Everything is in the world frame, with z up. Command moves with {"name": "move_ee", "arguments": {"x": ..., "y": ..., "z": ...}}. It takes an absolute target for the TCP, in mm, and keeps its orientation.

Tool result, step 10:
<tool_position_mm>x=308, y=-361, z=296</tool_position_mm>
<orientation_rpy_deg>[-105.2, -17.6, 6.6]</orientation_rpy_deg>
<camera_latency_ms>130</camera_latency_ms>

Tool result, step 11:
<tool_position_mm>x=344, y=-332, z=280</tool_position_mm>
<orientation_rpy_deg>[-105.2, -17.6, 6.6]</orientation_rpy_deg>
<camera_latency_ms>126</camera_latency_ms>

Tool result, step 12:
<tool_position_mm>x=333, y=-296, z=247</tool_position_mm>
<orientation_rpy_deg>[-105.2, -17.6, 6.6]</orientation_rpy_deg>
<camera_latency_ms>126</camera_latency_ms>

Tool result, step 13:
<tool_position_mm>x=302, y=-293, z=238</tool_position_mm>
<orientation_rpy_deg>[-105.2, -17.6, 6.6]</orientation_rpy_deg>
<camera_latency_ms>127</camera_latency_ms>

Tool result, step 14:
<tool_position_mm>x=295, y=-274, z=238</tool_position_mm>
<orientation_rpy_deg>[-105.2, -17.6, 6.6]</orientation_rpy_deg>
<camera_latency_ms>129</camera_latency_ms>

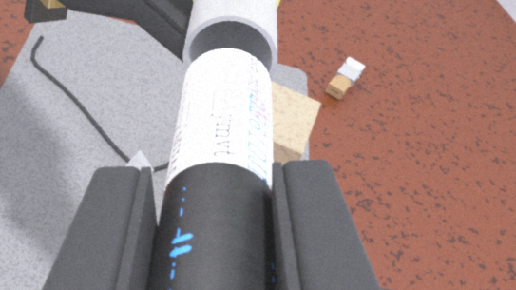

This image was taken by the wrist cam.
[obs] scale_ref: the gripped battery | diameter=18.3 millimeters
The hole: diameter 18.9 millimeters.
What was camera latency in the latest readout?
129 ms
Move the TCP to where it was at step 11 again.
{"name": "move_ee", "arguments": {"x": 344, "y": -332, "z": 280}}
